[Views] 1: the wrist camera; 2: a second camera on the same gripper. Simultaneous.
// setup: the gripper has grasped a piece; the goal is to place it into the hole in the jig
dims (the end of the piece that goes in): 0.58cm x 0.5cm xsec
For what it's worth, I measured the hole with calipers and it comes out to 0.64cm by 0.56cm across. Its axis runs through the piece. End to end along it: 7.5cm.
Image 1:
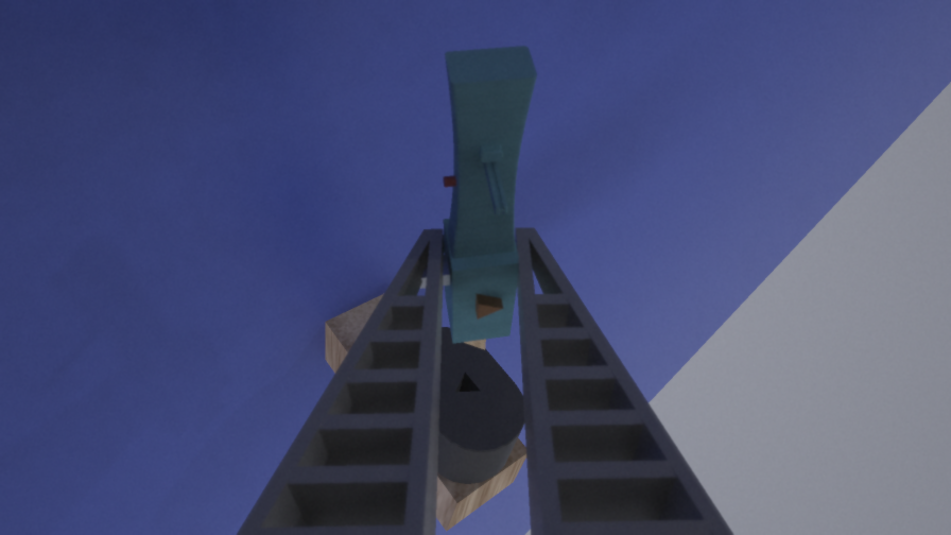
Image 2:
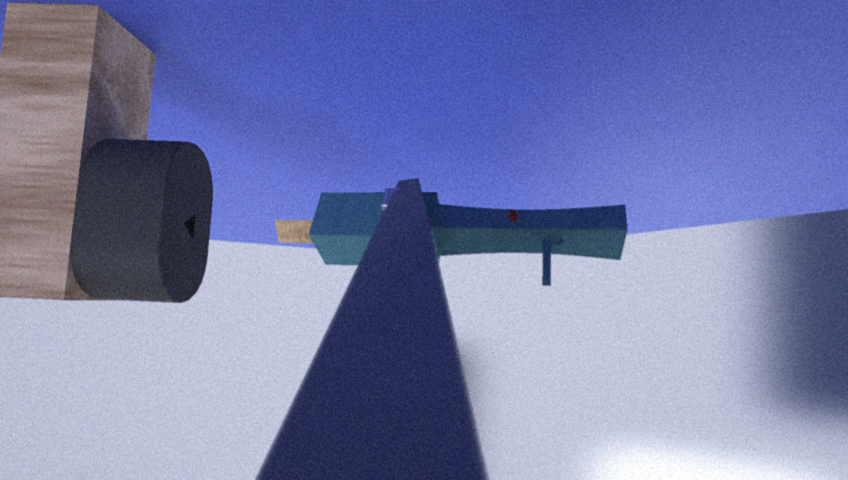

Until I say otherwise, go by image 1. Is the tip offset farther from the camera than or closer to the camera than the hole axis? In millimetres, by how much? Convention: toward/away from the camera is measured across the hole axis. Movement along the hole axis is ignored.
1 mm closer
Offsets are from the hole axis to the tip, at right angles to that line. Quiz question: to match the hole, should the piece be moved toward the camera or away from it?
Away from it
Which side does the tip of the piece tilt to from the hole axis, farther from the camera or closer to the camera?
farther
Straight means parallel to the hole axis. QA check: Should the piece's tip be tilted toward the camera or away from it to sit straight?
The tip should be tilted 7.7° toward the camera.
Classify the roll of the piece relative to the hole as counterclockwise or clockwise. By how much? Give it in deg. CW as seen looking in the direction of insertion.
28.1° clockwise
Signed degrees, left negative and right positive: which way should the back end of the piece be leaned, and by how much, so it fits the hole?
+6.4°
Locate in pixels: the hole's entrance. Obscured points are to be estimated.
(467, 384)
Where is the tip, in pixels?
(475, 340)
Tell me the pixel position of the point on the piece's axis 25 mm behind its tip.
(478, 278)
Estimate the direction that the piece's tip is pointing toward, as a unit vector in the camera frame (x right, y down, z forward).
[-0.04, 0.57, 0.82]
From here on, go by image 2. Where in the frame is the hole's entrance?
(191, 225)
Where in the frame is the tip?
(279, 228)
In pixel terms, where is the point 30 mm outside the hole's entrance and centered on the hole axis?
(318, 231)
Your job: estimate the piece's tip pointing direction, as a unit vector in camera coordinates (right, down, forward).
[-0.98, -0.02, 0.21]
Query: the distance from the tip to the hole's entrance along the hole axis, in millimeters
21
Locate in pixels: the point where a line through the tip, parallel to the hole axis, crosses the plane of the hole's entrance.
(187, 224)
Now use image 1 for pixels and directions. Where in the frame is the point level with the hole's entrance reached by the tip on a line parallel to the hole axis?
(461, 388)
